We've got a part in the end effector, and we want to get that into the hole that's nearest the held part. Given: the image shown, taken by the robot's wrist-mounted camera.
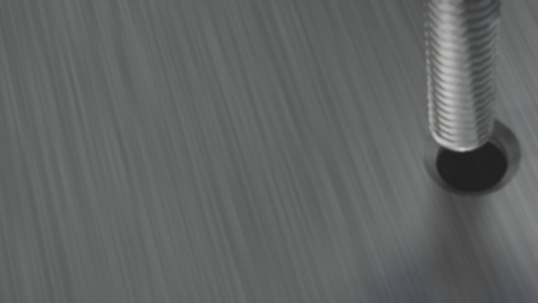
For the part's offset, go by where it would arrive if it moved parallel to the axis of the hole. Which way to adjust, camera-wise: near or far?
Near.

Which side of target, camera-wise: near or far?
Far.

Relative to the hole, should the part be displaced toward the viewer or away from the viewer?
Toward the viewer

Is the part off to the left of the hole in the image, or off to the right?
It's off to the left.

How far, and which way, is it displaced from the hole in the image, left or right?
2 mm left
